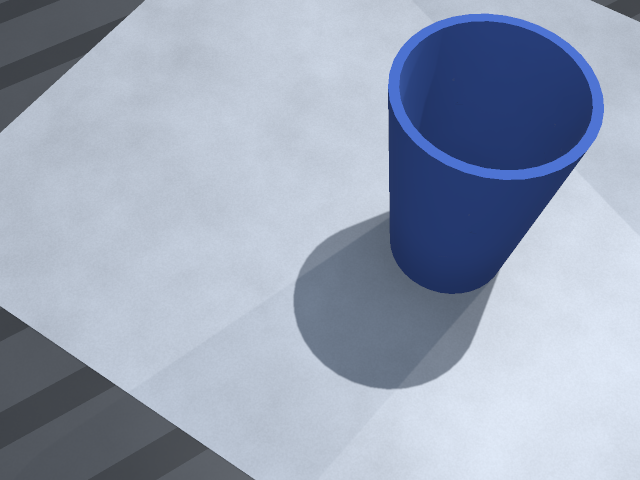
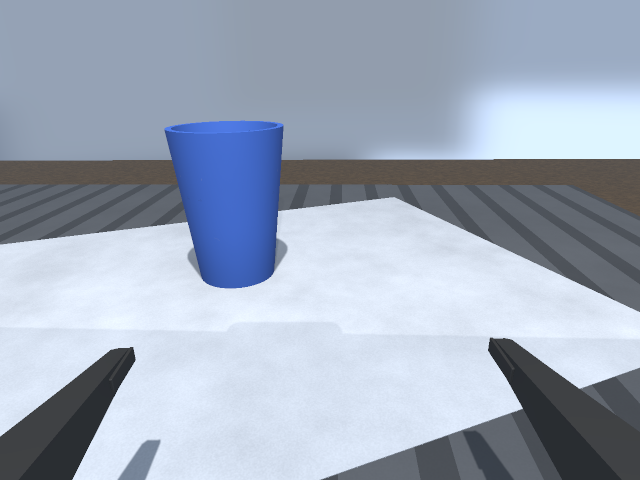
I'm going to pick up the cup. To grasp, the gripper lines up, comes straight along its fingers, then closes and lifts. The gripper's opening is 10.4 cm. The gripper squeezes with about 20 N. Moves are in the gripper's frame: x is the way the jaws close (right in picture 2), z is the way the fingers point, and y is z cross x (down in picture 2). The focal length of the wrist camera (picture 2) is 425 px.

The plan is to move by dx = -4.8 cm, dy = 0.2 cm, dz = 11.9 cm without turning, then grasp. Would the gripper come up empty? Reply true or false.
true

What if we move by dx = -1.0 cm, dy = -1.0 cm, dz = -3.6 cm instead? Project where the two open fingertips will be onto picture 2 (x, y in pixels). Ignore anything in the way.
(11, 421) and (517, 406)

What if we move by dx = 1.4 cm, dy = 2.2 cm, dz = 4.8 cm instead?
(221, 327) and (468, 321)
